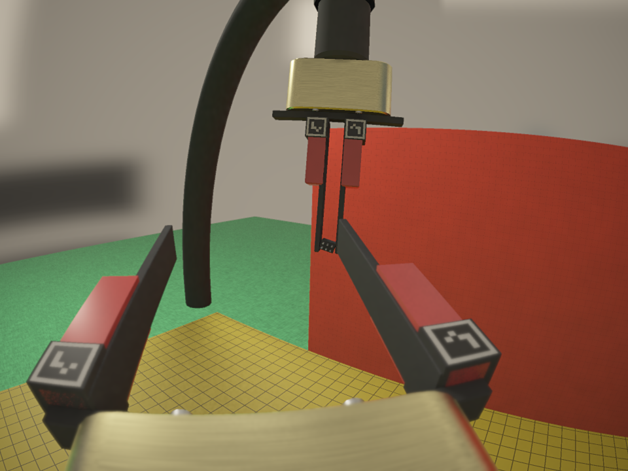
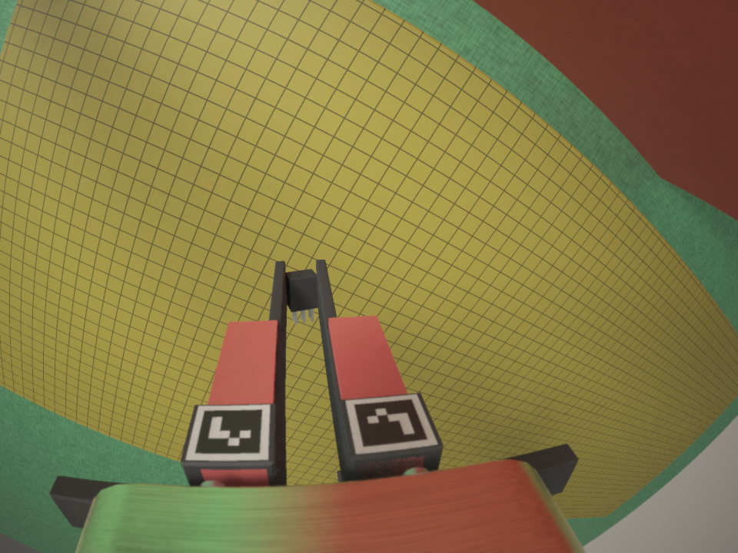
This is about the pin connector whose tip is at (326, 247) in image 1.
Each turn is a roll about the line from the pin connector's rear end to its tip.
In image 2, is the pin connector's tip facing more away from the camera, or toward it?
Away
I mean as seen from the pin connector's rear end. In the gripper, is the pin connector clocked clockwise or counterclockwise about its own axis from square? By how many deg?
14.7 degrees counterclockwise
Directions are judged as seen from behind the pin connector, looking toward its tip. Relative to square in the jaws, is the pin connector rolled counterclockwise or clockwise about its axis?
Counterclockwise
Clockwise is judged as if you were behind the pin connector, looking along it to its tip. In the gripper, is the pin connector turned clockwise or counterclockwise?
Counterclockwise
